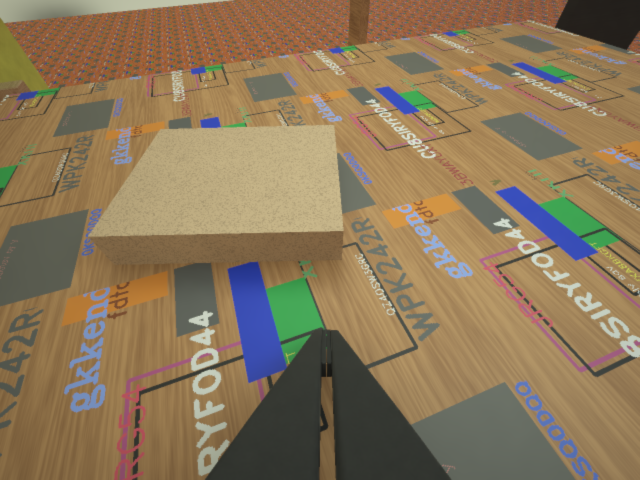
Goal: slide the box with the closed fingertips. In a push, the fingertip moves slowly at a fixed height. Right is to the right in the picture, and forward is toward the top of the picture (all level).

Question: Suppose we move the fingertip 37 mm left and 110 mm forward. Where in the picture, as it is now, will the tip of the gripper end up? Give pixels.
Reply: (270, 184)

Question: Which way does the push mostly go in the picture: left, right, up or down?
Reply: up

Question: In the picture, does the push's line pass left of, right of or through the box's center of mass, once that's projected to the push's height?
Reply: Right of it

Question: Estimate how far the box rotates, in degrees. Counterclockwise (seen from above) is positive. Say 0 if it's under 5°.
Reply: 18

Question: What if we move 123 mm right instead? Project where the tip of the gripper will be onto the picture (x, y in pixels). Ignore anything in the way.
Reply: (599, 333)
